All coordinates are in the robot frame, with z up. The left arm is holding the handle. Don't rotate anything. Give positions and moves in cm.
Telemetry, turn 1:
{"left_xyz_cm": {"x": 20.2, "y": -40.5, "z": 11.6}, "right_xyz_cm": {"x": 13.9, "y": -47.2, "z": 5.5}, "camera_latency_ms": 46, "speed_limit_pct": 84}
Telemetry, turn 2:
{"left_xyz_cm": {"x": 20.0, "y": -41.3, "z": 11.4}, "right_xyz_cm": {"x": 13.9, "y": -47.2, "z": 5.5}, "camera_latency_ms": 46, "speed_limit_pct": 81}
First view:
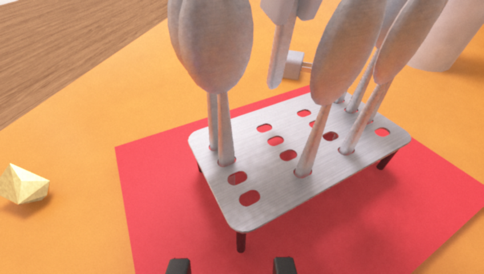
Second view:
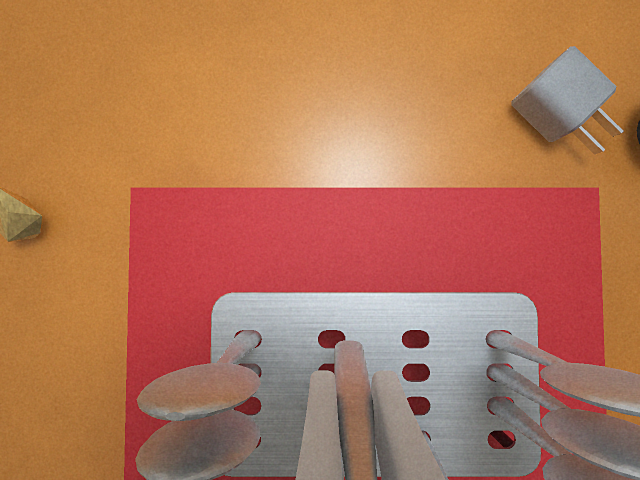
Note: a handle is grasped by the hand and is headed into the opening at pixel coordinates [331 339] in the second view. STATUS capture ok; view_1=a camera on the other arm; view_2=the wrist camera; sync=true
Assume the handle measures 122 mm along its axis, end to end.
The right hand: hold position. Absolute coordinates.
{"x": 13.9, "y": -47.2, "z": 5.5}
